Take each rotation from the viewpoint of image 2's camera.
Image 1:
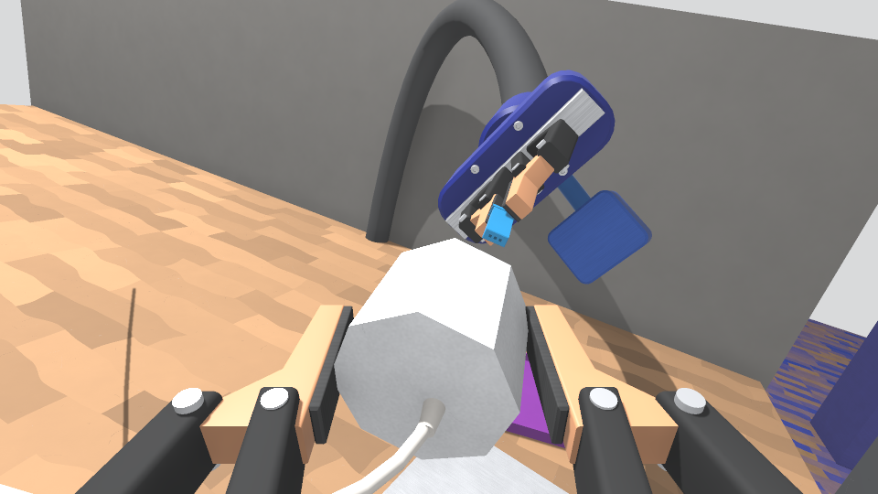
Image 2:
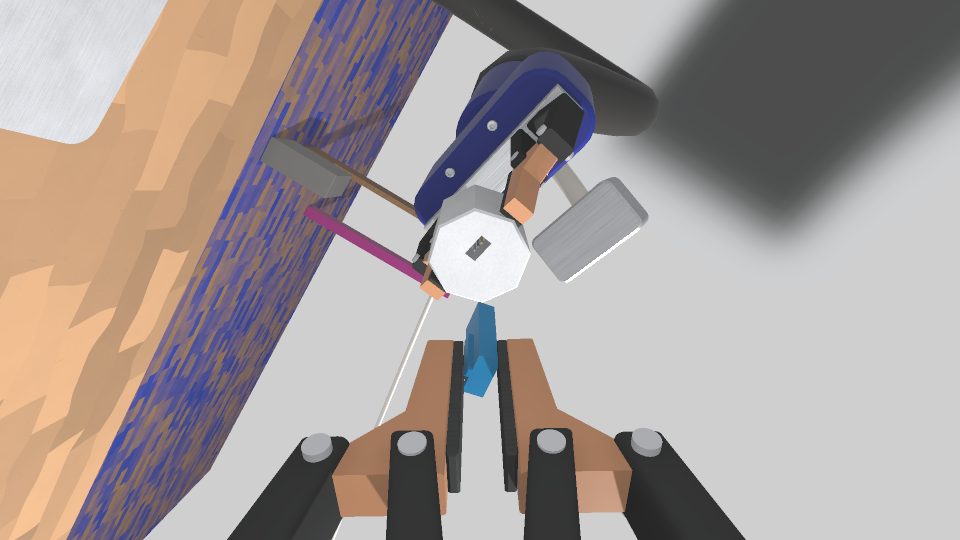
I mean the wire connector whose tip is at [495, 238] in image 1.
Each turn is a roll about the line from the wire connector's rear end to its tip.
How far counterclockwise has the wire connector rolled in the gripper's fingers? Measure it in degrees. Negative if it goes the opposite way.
-22.4

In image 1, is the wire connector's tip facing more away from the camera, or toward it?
toward
